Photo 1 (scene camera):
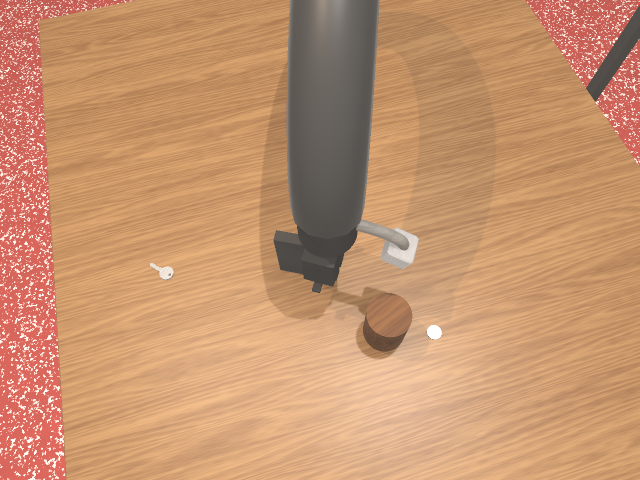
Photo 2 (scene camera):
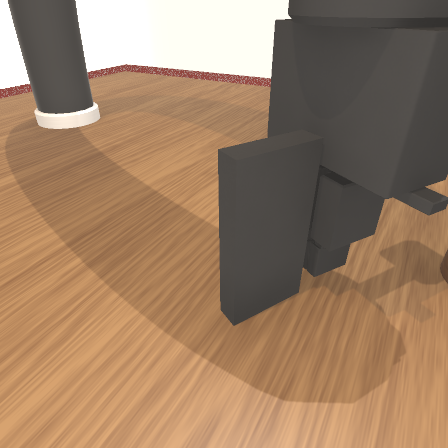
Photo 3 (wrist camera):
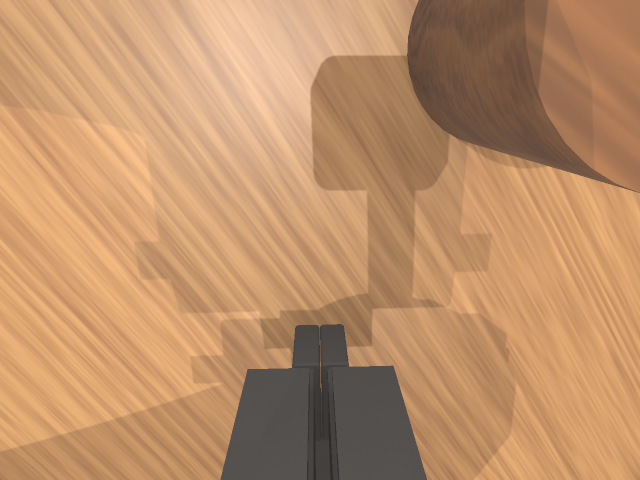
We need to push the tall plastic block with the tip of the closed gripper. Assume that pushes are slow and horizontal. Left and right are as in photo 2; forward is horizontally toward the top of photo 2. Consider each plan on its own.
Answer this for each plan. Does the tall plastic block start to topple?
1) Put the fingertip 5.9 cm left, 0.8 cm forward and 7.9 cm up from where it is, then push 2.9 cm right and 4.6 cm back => Yes.
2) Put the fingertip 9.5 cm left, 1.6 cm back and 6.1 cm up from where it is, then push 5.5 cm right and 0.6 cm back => Yes.
